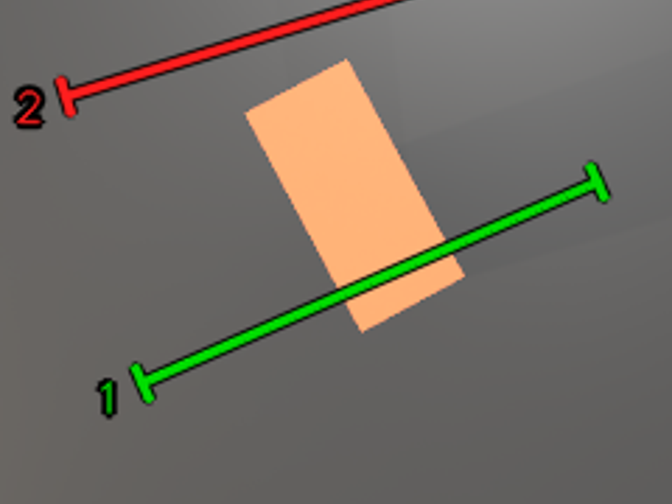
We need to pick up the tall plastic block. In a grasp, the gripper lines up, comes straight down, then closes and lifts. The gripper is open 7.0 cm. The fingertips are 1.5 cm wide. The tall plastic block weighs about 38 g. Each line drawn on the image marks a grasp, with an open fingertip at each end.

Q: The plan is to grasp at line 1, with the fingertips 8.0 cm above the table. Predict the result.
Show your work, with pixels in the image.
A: Open fingertips: (142, 383) and (597, 182)
Way in: clear.
The fingers overlap it by 3.5 cm from their tips.
Width at the pads: 1.3 cm
Once gripped, the pads press on it head-on.
Weight: about 38 g
Center of mass: (359, 219), 1.0 cm horizontally from the middle of where it's gripped
The pads can hold that.
Answer: It's held firmly, and lifts cleanly.
